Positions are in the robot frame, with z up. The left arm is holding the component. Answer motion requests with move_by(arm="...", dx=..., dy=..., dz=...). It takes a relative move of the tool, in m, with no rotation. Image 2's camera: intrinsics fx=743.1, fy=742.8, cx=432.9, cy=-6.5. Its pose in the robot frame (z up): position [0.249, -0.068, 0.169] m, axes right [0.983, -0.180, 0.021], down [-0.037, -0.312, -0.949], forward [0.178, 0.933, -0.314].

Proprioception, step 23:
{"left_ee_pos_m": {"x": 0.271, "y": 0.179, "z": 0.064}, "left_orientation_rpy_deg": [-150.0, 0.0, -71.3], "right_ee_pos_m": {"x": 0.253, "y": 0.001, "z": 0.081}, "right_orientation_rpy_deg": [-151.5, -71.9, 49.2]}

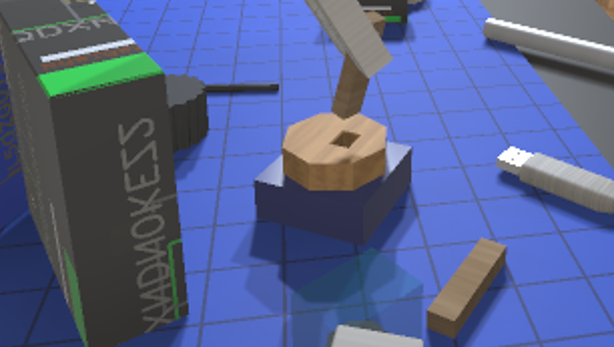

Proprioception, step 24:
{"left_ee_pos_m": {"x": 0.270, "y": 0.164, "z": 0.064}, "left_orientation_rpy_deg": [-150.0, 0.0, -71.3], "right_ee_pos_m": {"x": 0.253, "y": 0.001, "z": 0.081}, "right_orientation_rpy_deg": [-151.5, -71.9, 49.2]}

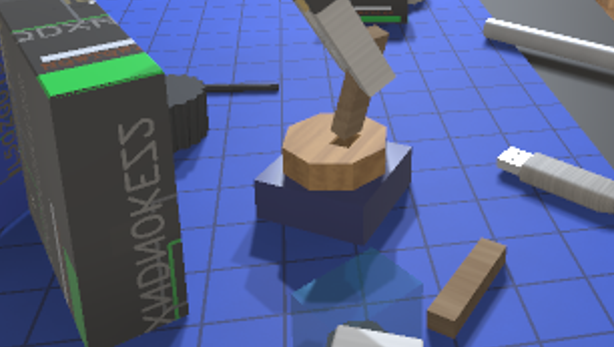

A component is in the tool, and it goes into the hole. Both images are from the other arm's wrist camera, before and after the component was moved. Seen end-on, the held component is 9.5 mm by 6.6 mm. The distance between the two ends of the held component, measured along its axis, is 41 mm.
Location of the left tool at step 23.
{"x": 0.271, "y": 0.179, "z": 0.064}
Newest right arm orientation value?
[-151.5, -71.9, 49.2]
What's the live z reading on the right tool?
0.081
